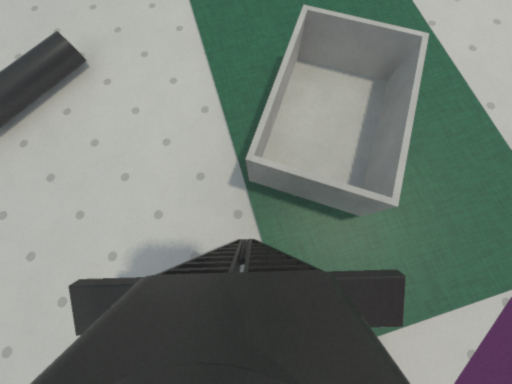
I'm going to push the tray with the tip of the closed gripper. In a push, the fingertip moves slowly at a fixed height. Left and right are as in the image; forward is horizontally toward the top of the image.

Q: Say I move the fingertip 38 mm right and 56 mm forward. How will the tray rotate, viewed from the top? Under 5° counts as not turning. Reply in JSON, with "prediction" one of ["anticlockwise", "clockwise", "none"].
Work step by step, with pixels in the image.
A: The push goes from (246, 241) to (294, 170).
In the image, it goes mostly up.
The center of mass is at (330, 117). Projected to the push's height, it's at (325, 124).
The push's line passes through the center of mass.
Pushing up, through the center of mass, slides it with almost no turn.
Answer: {"prediction": "none"}
